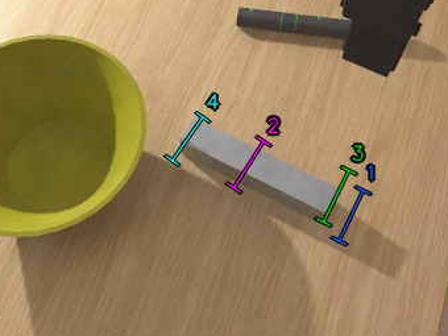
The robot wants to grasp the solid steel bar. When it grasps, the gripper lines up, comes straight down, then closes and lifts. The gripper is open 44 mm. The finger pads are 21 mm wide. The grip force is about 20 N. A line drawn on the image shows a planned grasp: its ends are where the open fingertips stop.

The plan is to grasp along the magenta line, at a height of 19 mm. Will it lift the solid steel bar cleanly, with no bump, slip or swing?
Yes.
